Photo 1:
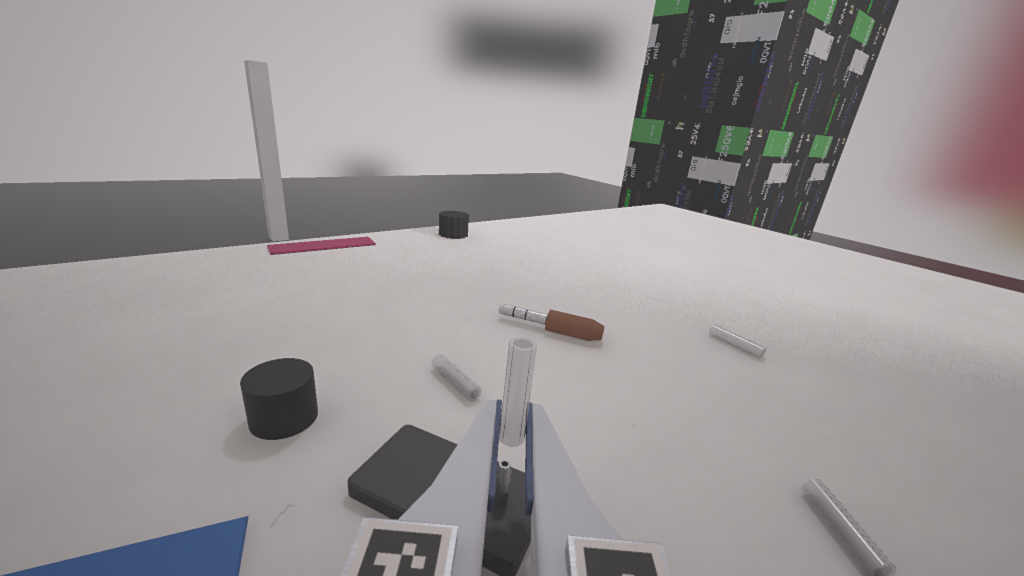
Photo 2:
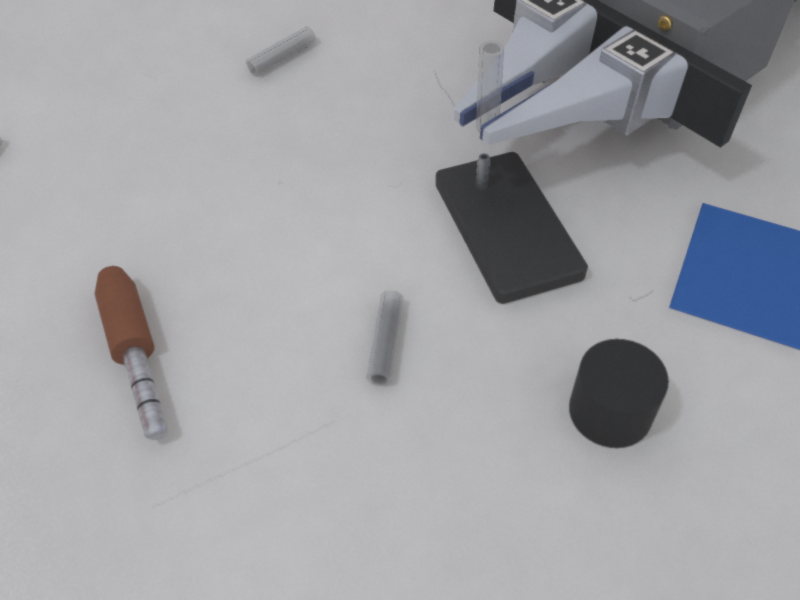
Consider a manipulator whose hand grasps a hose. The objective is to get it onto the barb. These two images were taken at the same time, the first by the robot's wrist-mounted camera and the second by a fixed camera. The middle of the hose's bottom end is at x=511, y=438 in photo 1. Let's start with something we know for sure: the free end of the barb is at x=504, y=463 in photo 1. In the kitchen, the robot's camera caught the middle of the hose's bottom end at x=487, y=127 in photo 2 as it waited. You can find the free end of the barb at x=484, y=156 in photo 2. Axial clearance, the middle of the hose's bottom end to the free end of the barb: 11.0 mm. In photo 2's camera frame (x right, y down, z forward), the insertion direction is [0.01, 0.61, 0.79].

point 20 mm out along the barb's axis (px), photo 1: x=510, y=408
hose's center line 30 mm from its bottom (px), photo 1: x=523, y=343
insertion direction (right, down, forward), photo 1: [-0.09, 0.92, 0.39]
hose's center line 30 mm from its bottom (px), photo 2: x=491, y=48
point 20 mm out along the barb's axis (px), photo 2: x=488, y=108
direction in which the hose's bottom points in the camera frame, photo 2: [0.04, 0.59, 0.80]
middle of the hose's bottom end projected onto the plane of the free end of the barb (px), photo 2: x=485, y=153
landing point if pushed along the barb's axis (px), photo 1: x=508, y=468
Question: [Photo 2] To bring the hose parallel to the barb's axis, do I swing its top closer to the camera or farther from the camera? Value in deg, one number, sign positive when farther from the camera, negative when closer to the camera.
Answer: 1
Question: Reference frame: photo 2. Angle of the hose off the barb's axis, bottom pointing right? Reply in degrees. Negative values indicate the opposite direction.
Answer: 2
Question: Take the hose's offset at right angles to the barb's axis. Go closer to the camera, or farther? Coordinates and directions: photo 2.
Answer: Closer.
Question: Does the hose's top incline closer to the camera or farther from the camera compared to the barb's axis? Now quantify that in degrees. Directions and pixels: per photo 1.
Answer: farther, 2°
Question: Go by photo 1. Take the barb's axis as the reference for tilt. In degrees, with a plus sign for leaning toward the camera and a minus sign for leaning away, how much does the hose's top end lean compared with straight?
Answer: -2°
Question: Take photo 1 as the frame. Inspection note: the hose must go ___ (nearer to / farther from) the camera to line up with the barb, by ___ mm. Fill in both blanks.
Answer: Farther from, 1 mm
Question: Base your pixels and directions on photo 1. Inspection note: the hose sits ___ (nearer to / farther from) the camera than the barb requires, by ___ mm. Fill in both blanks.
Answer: Nearer to, 1 mm
